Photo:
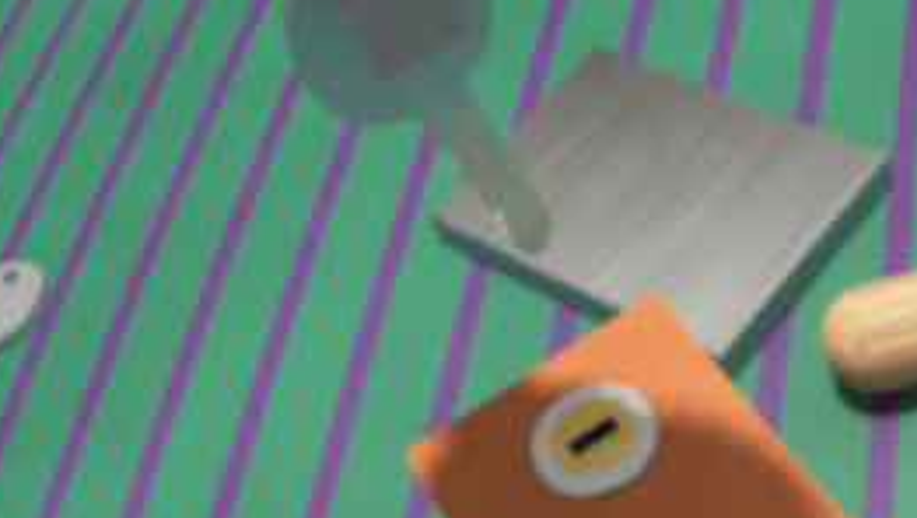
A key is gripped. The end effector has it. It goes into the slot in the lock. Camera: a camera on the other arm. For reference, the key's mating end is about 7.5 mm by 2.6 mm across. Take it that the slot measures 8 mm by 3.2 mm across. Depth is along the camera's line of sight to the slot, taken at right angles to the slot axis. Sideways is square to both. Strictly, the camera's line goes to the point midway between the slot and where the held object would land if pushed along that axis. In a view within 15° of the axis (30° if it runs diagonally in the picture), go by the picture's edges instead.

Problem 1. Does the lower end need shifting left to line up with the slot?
yes

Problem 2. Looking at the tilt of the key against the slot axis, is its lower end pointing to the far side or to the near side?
near side

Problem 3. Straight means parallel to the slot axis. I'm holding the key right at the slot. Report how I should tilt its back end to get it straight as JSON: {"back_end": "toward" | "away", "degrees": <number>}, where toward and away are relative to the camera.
{"back_end": "toward", "degrees": 7.0}

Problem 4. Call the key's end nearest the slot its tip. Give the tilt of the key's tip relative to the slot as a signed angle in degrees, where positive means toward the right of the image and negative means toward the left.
+7.4°

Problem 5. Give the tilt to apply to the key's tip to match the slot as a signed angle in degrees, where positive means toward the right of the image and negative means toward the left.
-7.4°

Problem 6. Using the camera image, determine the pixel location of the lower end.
(536, 247)

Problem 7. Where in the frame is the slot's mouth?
(593, 436)

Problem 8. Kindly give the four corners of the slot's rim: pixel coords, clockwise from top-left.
(565, 444), (611, 414), (621, 428), (575, 458)

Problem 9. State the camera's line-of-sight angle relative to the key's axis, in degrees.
53.4 deg

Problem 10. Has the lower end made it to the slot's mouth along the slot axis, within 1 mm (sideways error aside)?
no

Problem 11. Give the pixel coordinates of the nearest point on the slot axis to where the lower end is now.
(506, 263)

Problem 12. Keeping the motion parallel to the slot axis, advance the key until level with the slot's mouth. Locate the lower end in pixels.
(619, 420)
